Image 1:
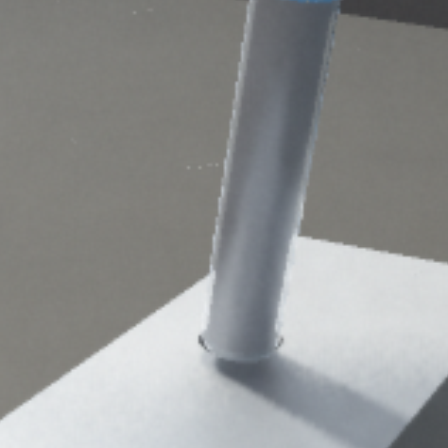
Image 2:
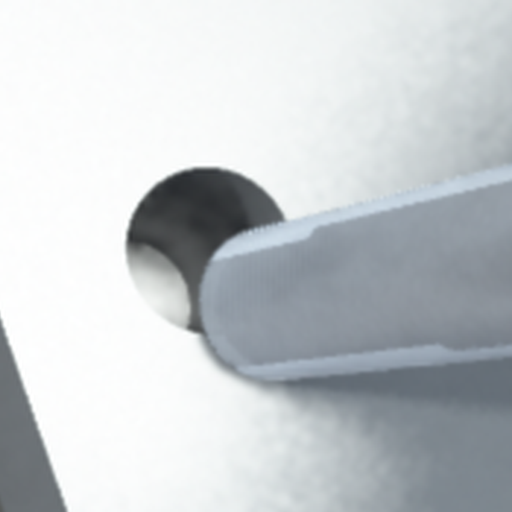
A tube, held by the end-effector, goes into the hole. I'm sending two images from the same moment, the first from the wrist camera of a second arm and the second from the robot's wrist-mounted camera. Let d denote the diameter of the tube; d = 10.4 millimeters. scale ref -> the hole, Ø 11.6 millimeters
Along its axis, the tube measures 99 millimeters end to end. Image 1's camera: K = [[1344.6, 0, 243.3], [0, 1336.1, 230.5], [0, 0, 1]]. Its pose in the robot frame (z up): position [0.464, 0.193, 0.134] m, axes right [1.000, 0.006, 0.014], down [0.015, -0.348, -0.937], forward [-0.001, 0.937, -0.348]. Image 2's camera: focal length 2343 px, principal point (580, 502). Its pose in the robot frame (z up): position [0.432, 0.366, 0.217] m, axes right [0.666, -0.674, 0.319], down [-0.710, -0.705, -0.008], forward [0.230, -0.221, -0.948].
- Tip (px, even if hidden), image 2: (266, 305)
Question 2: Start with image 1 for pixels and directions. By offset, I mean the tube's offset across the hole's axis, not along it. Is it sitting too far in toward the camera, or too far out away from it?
Too far in toward the camera
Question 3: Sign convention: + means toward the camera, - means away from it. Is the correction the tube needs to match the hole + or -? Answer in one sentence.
The correction is -.
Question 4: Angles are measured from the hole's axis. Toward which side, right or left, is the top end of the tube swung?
right
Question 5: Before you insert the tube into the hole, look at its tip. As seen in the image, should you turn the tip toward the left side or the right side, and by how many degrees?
The right side, 7 degrees
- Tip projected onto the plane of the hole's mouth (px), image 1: (238, 355)
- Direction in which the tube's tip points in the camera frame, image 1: [-0.14, 0.87, 0.48]
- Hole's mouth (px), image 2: (209, 250)
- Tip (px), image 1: (238, 342)
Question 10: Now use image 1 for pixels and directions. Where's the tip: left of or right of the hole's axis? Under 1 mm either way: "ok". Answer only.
ok
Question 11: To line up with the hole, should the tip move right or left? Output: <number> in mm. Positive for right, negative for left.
0
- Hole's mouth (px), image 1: (240, 339)
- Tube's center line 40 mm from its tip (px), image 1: (284, 62)
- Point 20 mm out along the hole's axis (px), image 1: (242, 201)
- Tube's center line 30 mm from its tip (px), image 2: (465, 270)
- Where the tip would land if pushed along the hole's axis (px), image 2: (260, 307)
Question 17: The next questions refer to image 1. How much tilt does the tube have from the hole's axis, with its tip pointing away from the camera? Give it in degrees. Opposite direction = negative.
8
